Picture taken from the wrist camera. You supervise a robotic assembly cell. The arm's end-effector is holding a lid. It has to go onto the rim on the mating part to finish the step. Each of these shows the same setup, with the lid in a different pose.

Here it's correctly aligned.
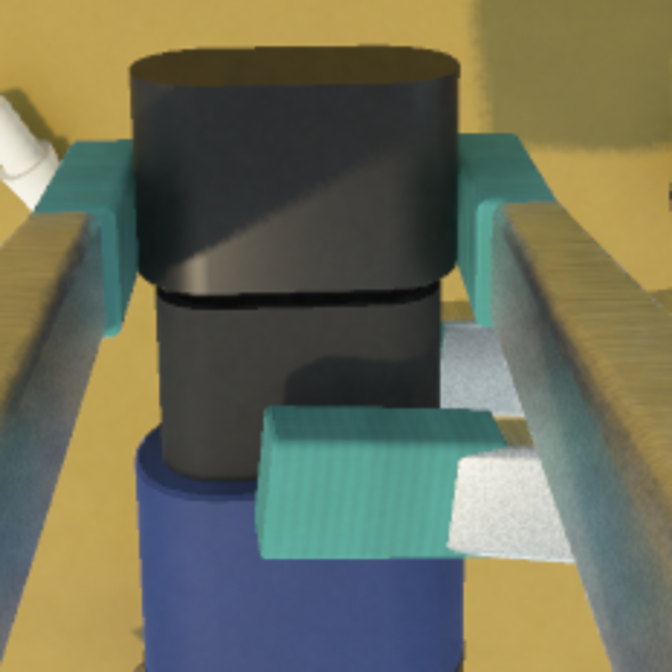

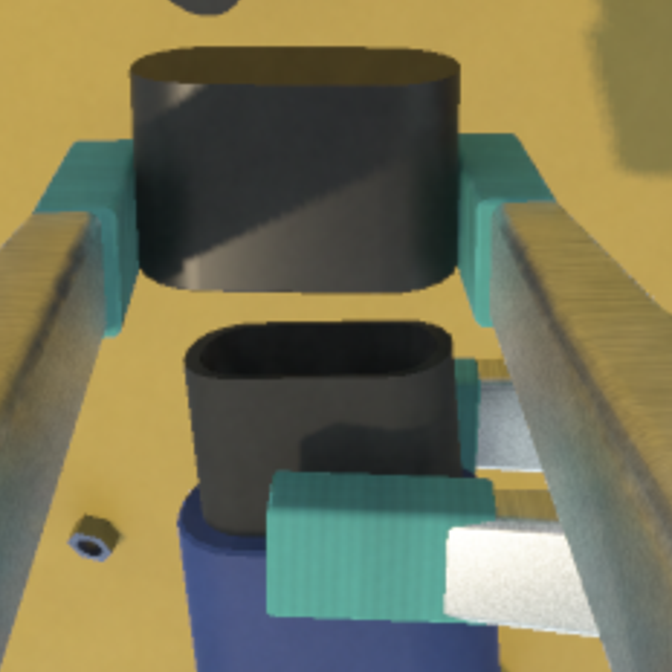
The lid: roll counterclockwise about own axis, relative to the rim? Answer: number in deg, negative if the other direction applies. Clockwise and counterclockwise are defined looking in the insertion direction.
+5

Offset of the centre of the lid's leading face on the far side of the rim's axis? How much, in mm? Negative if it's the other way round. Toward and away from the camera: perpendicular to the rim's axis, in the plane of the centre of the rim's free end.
-6.4

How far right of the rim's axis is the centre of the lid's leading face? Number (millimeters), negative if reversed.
-1.4
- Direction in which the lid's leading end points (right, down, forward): [0.00, 0.97, 0.24]

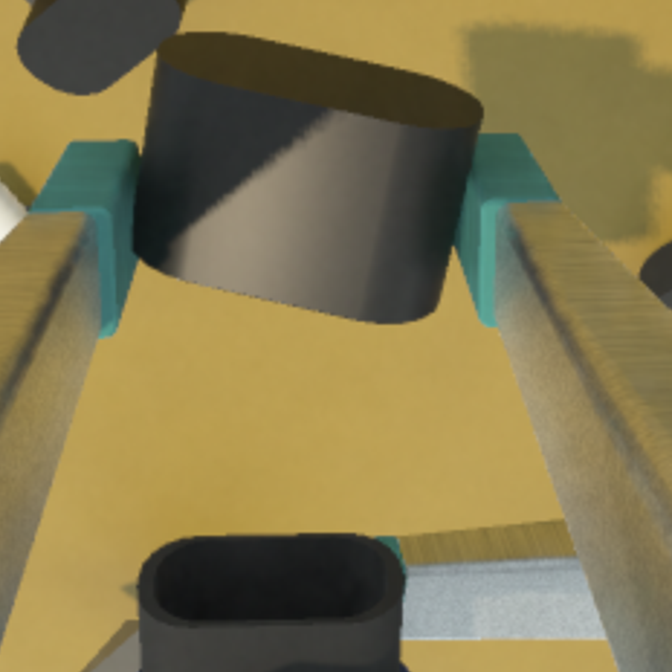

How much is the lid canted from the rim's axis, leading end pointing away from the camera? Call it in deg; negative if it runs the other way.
-3

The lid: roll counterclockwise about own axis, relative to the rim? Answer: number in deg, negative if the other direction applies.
-10

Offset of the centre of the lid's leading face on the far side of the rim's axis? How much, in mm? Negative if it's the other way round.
+5.4

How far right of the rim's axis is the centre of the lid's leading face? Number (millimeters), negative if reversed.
+2.0
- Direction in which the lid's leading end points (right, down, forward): [-0.19, 0.93, 0.31]

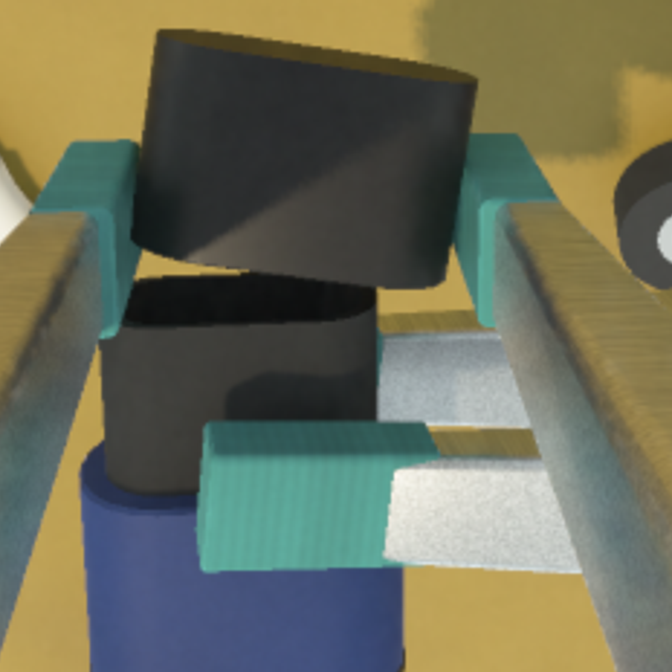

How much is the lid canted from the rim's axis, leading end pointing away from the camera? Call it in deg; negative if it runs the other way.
-6

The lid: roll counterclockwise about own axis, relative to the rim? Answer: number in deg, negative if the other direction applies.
-2

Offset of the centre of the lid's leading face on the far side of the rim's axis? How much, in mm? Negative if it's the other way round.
-4.6

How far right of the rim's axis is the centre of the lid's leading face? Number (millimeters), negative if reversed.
+6.9
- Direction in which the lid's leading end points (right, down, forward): [-0.15, 0.98, 0.12]

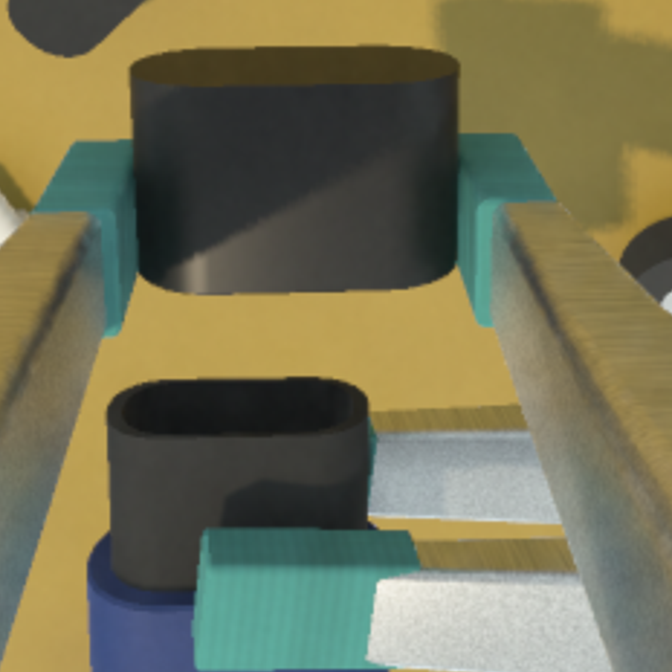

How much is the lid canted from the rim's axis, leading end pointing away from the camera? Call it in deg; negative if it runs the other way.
0

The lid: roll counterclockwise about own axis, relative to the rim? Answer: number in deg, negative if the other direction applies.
0

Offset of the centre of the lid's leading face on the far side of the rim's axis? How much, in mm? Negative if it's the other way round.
-11.3

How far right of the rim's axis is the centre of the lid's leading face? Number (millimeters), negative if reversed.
+8.5
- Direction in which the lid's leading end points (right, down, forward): [0.00, 0.97, 0.24]

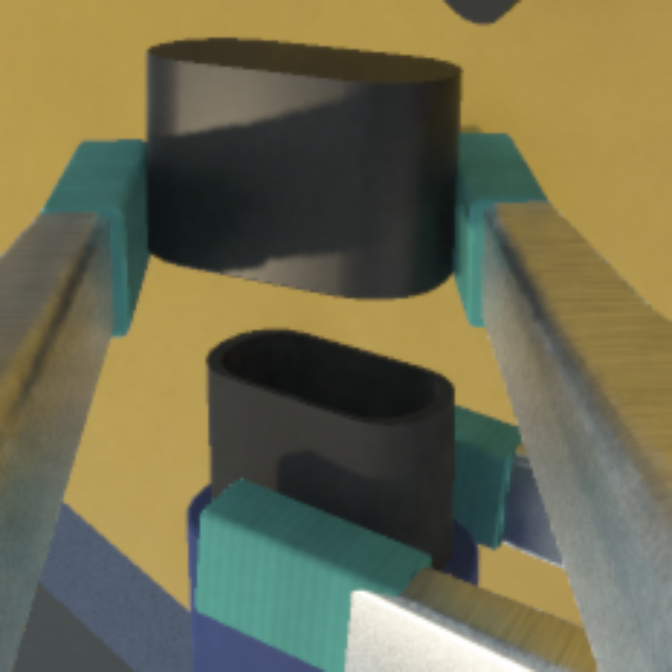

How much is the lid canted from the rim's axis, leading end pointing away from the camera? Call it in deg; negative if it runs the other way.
-3

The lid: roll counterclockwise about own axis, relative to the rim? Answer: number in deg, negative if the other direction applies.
+9

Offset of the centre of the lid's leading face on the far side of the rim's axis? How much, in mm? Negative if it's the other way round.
-5.6

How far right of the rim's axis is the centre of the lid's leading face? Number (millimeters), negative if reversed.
-4.0
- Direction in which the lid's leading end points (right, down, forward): [-0.04, 0.98, 0.18]

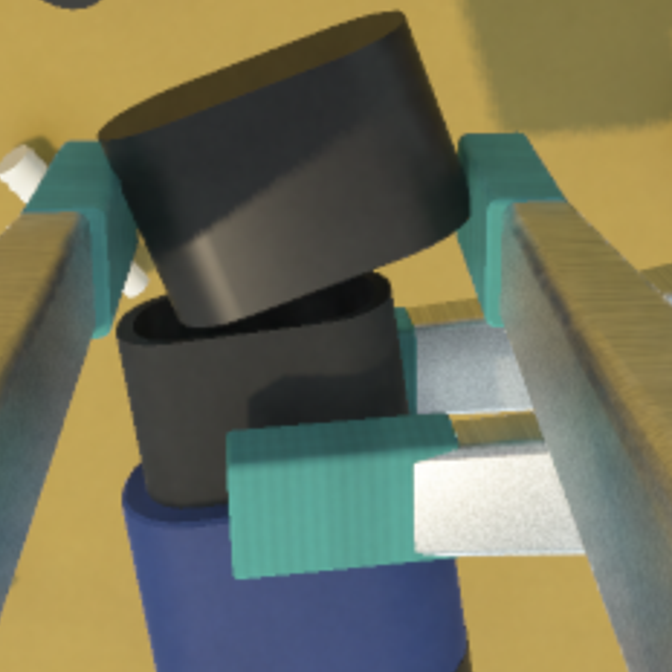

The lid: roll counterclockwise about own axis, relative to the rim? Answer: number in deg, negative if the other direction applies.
+2

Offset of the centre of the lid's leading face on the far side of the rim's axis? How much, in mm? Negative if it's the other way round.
-5.1

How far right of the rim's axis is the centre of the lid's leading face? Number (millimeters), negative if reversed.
+10.8
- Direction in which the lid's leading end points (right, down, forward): [0.35, 0.91, 0.23]

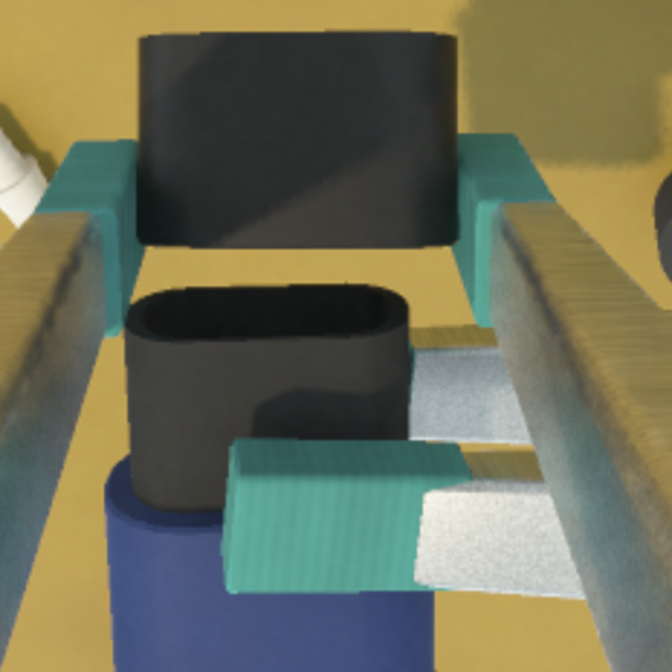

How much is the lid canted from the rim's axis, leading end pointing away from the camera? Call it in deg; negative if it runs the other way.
-17

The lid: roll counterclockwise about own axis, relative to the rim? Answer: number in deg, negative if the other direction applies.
-10

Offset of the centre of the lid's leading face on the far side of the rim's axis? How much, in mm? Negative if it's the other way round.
-0.7

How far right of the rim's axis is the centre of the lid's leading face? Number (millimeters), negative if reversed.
+4.2
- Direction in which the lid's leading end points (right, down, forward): [0.00, 1.00, -0.05]
